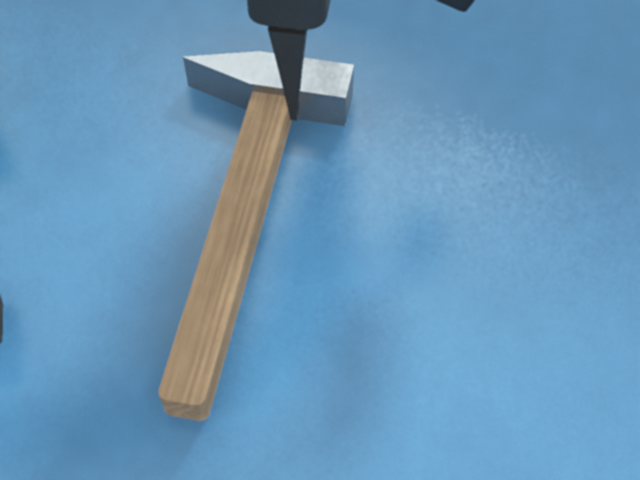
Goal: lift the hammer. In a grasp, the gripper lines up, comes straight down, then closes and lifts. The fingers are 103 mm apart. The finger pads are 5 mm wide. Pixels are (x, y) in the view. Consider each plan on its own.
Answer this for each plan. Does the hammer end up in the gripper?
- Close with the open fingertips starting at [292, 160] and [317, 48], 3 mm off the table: Yes.
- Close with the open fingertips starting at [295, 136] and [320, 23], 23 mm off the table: Yes.
